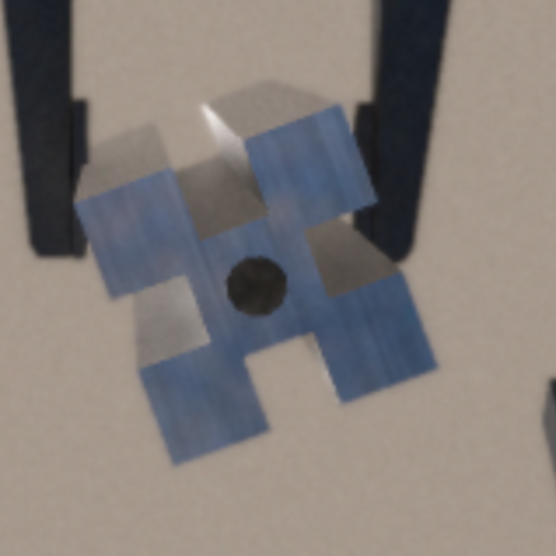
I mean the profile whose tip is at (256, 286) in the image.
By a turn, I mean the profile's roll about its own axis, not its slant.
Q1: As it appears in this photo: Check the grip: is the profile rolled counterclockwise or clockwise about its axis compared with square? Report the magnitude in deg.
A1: Counterclockwise, 21°
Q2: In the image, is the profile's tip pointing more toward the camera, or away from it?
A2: Toward
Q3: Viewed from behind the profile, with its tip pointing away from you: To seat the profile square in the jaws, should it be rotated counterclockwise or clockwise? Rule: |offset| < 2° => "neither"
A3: Counterclockwise
